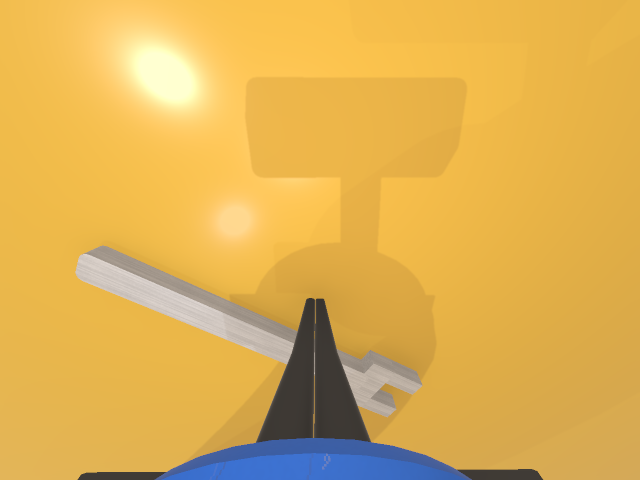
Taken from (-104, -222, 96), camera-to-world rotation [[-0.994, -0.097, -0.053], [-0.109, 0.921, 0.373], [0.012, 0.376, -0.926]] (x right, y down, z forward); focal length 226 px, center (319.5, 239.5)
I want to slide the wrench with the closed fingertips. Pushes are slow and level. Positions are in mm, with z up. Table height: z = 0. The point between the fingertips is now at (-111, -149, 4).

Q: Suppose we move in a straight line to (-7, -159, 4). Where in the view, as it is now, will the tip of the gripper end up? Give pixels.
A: (90, 271)

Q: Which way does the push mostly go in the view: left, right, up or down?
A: left

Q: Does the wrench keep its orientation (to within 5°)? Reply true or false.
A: false

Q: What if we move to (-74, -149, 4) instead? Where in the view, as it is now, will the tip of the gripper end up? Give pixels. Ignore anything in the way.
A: (240, 302)

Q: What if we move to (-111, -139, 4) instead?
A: (313, 323)
